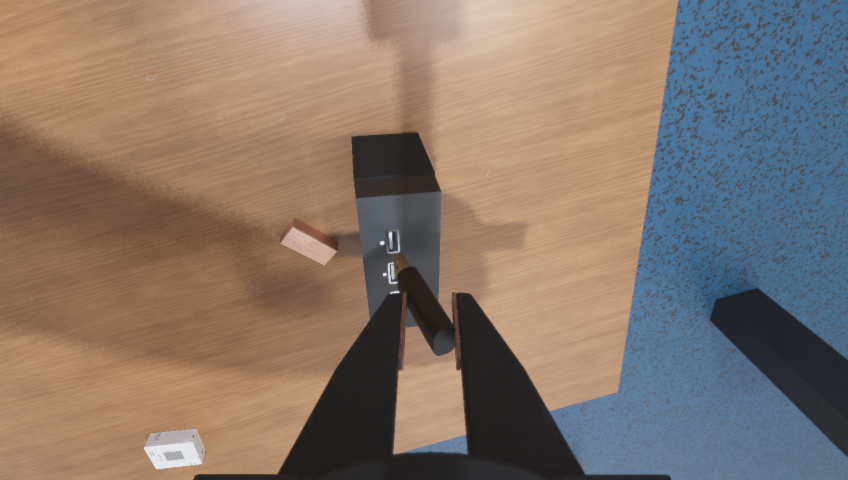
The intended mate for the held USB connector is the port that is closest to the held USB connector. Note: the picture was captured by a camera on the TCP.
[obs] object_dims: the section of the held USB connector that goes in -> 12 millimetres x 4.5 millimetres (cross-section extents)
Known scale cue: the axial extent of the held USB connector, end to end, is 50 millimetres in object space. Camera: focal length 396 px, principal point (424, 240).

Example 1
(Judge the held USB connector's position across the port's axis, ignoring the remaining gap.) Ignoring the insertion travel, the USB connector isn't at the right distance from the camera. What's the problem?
It's too far from the camera.
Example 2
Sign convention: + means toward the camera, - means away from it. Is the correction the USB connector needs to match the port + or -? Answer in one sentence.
The correction is +.
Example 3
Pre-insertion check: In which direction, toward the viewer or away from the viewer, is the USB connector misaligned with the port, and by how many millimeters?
Away from the viewer, 3.3 mm
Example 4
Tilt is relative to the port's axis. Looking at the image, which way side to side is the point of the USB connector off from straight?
Left
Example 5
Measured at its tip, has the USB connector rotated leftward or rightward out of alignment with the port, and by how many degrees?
Leftward, 13.7°
